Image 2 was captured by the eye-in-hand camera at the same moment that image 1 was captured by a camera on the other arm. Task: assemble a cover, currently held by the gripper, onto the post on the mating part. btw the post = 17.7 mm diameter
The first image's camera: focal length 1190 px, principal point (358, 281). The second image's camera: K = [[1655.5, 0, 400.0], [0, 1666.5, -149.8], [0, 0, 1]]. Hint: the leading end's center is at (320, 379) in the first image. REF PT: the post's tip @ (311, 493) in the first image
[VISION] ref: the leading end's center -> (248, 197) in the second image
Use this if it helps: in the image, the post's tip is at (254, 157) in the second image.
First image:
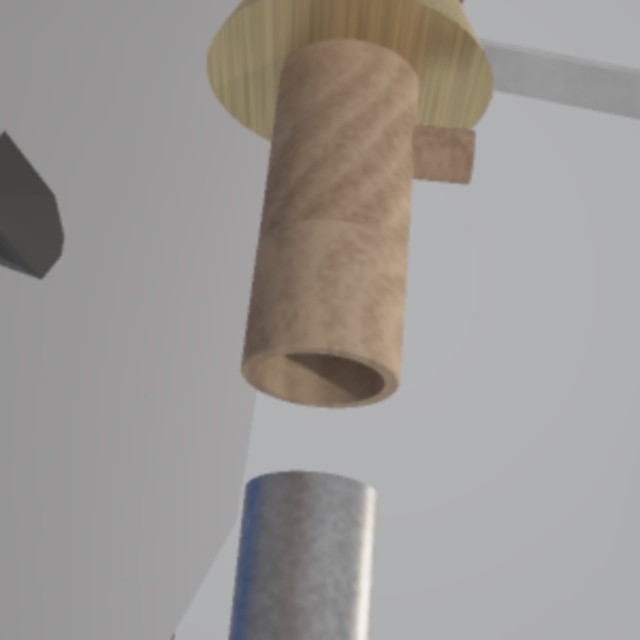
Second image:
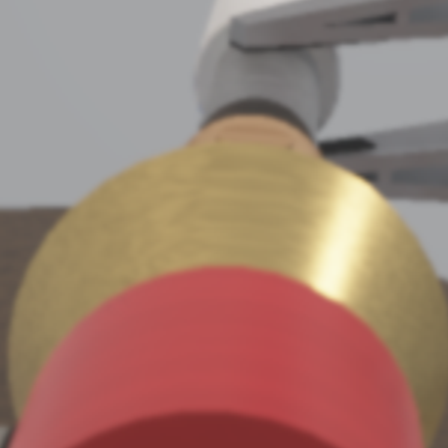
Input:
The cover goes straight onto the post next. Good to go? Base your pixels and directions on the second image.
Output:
Yes. It's lined up and straight, so slide it straight on.
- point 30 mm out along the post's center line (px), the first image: (328, 293)
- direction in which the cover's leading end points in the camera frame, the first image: [-0.08, 0.89, -0.45]
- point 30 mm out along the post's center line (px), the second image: (241, 233)
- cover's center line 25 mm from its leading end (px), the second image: (241, 266)
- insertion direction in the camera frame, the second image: [-0.03, -0.13, 0.99]
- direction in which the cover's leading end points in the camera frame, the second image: [-0.06, -0.12, 0.99]
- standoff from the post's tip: 0.0164 m
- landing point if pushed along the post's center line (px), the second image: (255, 158)
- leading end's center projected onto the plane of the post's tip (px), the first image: (310, 492)
